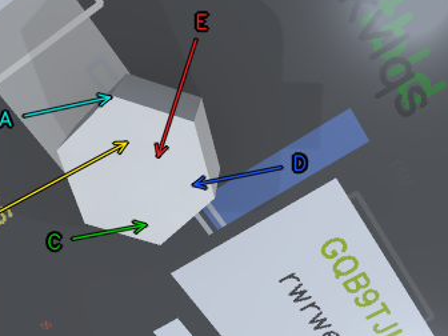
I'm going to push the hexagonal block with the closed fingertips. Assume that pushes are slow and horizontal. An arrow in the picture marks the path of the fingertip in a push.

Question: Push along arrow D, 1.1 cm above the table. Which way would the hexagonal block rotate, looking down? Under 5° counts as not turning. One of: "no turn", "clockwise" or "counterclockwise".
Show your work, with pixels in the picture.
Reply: The push goes from (281, 167) to (194, 184).
In the picture, it goes mostly left.
The center of mass is at (143, 160).
The push's line passes below the center of mass.
Pushing left, below the center of mass, turns it clockwise.
Answer: clockwise
